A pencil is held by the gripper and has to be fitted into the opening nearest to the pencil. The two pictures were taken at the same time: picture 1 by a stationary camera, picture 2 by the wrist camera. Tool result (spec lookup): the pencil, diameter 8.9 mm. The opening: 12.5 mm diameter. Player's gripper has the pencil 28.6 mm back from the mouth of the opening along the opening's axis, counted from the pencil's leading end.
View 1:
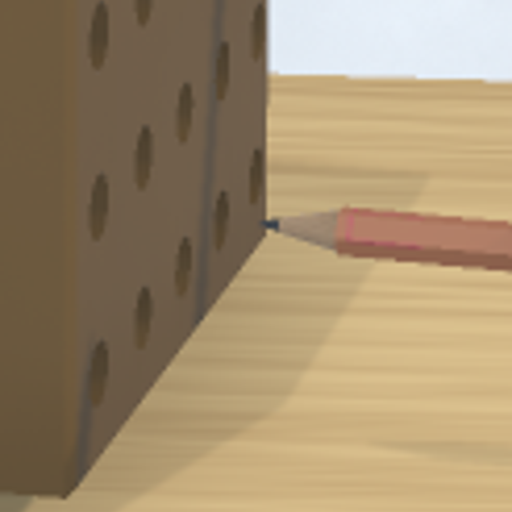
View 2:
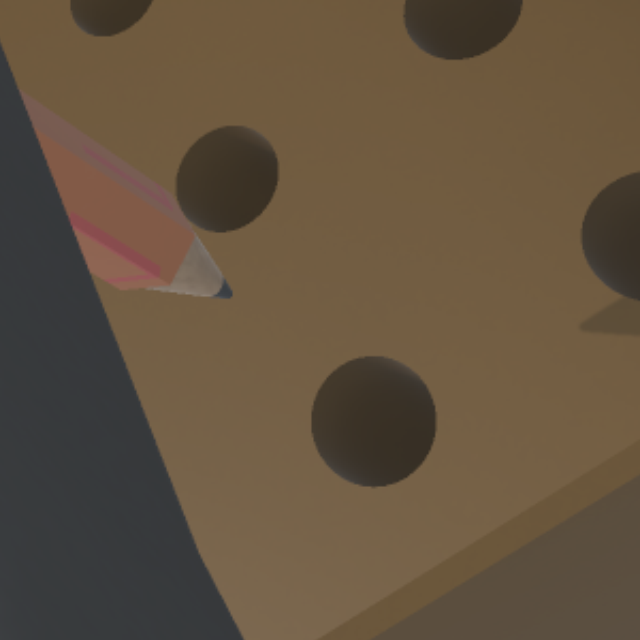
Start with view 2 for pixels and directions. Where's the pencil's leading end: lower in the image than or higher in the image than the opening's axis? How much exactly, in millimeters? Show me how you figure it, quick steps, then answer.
Leading end at (228, 293), opening at (372, 420)
Gap along the axis ≈ 28.6 mm
Pushed straight in, it lands at (368, 385)
Its miss has a component of 34.6 px up in the image
Scale that way ≈ 10.32 px/mm
Offset = 34.6 / 10.32 = 3.4 mm
Answer: higher, 3.4 mm
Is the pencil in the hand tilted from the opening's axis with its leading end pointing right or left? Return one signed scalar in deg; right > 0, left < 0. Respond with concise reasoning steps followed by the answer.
Leading end at (228, 293)
20 mm back along its center line: (110, 219)
If it were straight, that would be at (107, 215)
The difference has a component of 2.6 px right
At about 11.4 px/mm, that's 2.6 / 11.4 = 0.2 mm
Its back end leans asin(0.2 / 20) = 1° that way, so its leading end points left
Answer: -1
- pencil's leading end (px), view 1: (261, 223)
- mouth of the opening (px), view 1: (99, 207)
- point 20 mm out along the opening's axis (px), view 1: (209, 216)
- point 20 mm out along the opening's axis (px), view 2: (276, 360)
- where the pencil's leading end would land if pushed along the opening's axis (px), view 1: (103, 210)
